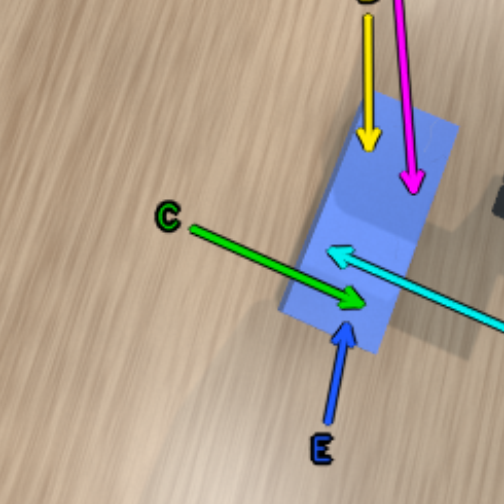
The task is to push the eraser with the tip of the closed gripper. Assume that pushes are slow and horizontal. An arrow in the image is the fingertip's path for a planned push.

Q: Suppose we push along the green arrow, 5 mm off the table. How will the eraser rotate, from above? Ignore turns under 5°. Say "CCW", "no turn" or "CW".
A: CCW
